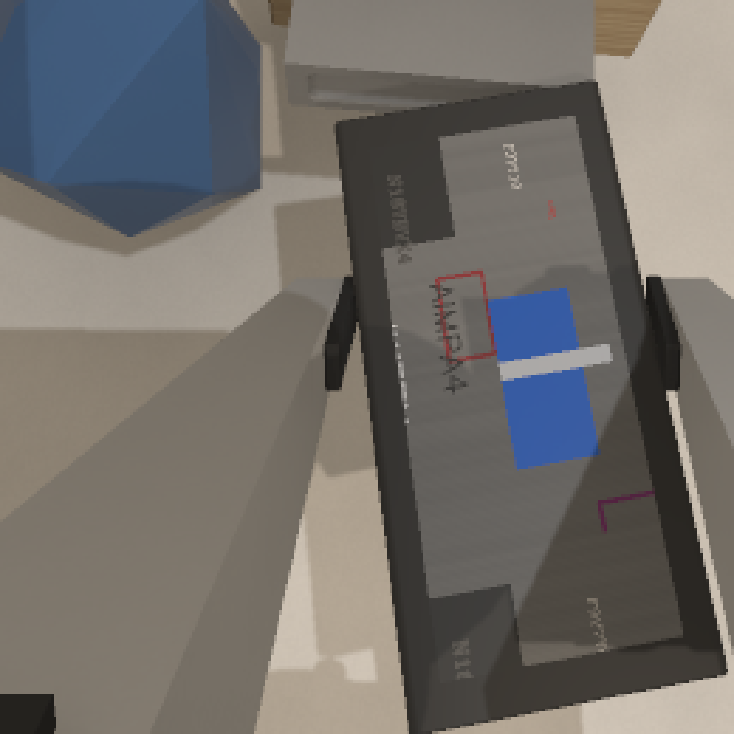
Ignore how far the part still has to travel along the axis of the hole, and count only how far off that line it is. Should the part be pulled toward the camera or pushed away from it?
pushed

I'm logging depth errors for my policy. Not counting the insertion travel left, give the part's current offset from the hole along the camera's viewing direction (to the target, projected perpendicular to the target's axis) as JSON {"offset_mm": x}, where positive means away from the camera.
{"offset_mm": -6.6}

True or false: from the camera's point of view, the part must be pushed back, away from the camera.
True

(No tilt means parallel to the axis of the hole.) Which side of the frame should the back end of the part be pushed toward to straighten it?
Left

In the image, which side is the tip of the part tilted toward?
Left

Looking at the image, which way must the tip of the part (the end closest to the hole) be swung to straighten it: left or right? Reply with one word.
right

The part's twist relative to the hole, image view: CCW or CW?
CCW

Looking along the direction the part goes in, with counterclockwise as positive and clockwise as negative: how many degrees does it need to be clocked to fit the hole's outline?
-7.2°

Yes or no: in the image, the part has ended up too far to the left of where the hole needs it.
No
